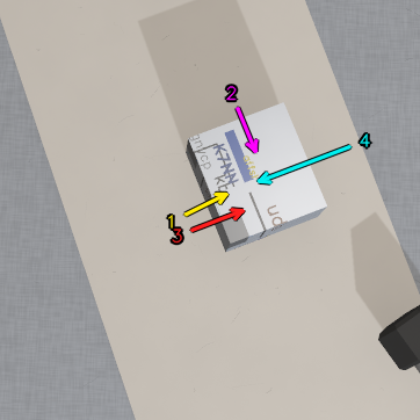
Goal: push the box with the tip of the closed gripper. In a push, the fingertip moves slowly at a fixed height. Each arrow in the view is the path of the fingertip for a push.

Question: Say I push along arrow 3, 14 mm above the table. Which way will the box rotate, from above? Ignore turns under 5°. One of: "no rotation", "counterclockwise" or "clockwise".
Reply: counterclockwise

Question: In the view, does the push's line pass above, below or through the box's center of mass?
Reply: Below it

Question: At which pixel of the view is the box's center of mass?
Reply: (254, 178)

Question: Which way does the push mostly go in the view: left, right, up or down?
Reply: right

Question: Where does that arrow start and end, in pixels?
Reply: From (192, 230) to (242, 210)
